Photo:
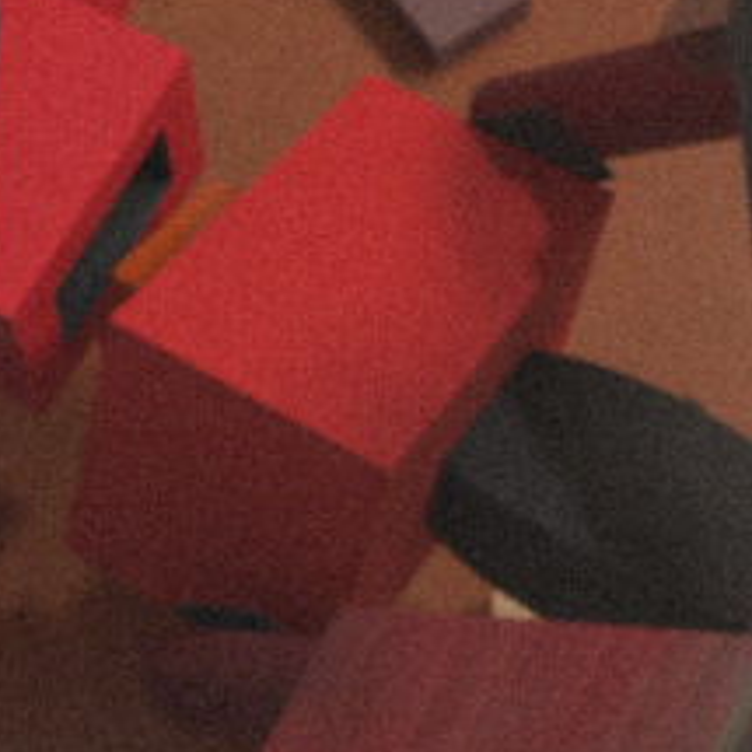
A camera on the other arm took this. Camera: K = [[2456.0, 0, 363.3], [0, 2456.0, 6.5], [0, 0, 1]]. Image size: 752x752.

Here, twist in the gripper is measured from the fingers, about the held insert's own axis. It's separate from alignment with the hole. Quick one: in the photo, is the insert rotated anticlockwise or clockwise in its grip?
It's rotated clockwise in its grip.
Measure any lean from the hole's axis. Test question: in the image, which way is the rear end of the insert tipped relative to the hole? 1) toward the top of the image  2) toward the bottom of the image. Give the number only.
2
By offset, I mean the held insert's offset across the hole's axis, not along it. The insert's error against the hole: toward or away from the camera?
Away
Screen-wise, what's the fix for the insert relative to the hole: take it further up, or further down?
Take it further up on the screen.
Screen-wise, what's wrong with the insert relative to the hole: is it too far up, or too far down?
It's too far down on the screen.
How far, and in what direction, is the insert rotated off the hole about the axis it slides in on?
27 degrees clockwise
